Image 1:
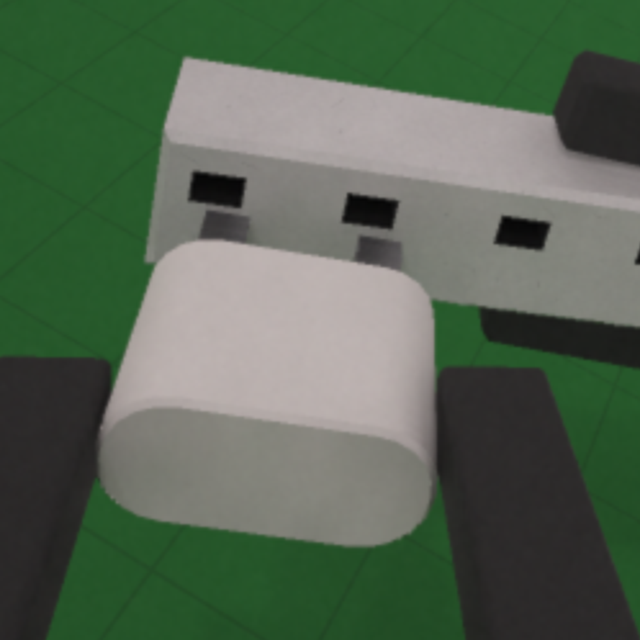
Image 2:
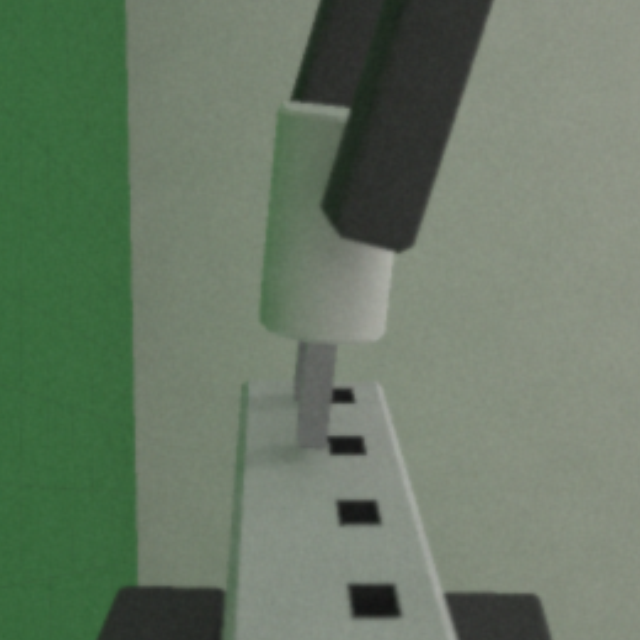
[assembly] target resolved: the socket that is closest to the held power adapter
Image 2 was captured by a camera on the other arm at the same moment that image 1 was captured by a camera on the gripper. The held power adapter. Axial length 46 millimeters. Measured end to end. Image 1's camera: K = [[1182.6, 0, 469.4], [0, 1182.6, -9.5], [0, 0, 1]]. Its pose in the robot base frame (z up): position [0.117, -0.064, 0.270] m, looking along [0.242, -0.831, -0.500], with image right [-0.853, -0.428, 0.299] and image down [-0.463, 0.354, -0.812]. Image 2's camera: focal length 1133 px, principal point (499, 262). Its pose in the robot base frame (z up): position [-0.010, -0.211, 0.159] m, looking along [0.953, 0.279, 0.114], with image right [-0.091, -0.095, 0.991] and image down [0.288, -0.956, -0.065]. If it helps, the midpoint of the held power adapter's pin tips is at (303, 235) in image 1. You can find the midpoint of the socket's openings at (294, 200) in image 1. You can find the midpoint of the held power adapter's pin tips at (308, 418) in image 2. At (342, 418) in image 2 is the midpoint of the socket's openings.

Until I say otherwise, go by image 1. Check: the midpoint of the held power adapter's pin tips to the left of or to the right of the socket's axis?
Right

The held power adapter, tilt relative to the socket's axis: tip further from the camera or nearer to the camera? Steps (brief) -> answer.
If it were straight, the held power adapter would be seen about 37° from end-on
It's seen about 34° from end-on
Its rear end leans 37 - 34 = 3° nearer to the camera, so its tip points further from the camera
So: Further

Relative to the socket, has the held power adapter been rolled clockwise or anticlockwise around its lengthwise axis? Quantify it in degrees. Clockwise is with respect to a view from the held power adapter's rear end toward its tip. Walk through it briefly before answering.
Across its tip, its midline runs from (205, 219) to (399, 251)
Matched to the socket, that would run from (205, 219) to (399, 251)
So it's rolled about 0°
So: 0°

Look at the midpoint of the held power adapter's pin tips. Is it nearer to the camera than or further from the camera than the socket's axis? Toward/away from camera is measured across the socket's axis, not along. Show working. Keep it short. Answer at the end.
Image 1: tip at (303, 235), socket at (294, 200)
Image 2: tip at (308, 418), socket at (342, 418)
Let g be the gap along the axis, d the offset away from image 1's camera, and s the offset to the right in image 1
s ≈ 1.7 mm
In image 1 it looks 4.9 mm out along the axis: 0.58 g + 0.81 d - 0.01 s = 4.9
In image 2 it looks -0.1 mm out along the axis: 0.94 g - 0.06 d - 0.34 s = -0.1
Solving: g = 0.9 mm, d = 5.5 mm
So: Further

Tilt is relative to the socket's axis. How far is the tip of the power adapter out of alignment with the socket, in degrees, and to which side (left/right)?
2 degrees, right

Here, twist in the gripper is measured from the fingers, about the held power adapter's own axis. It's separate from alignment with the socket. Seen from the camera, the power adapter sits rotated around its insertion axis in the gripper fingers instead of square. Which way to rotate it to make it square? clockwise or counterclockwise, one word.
counterclockwise

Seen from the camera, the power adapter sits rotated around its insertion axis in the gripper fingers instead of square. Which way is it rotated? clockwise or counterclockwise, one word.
clockwise

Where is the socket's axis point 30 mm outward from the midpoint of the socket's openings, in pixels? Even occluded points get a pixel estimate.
(280, 348)

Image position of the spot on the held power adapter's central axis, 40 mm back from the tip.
(273, 436)

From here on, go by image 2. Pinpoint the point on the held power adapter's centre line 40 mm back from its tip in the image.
(335, 155)

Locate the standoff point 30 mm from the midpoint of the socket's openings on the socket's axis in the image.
(352, 227)

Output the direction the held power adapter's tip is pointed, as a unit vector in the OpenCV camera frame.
[-0.12, 0.98, 0.15]

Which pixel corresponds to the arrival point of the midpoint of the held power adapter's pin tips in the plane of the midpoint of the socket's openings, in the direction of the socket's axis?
(308, 423)

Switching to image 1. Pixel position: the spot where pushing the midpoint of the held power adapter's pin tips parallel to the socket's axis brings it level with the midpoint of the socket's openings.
(303, 232)

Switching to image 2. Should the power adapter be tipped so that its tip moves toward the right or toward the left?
Its tip should move toward the right.
